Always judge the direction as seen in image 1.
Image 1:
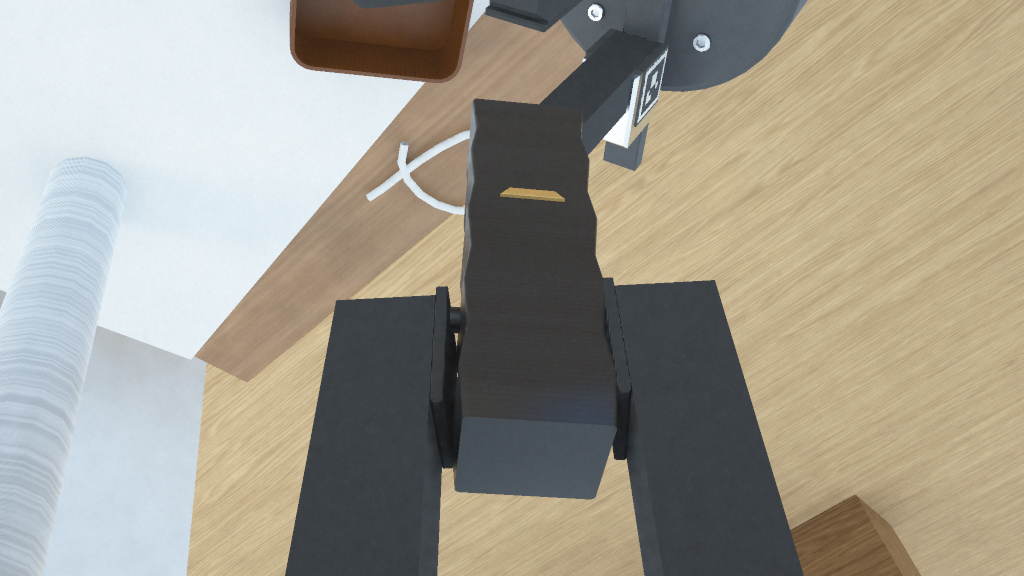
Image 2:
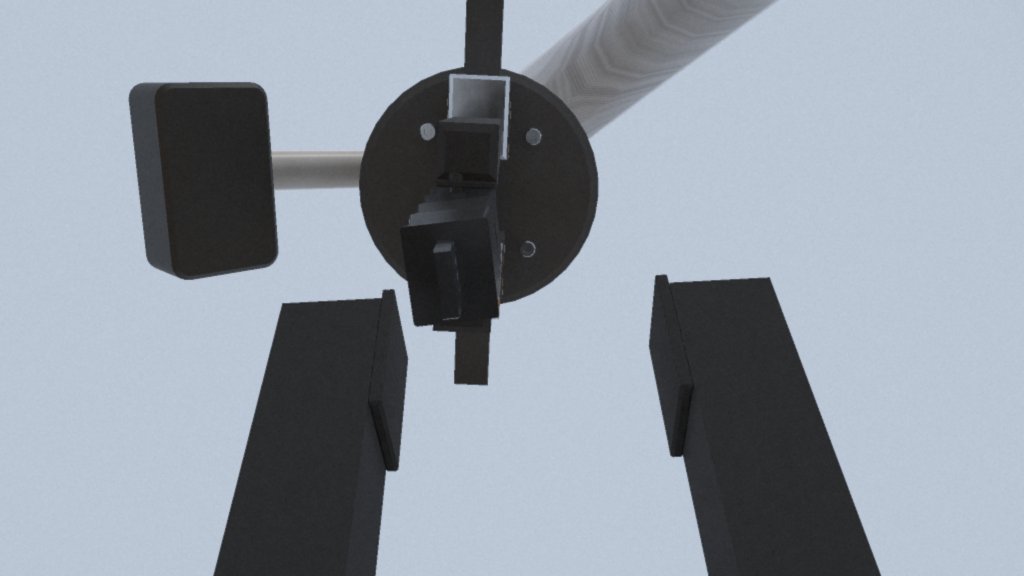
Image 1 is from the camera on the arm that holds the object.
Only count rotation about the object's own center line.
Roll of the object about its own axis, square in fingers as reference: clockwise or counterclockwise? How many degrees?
9° clockwise
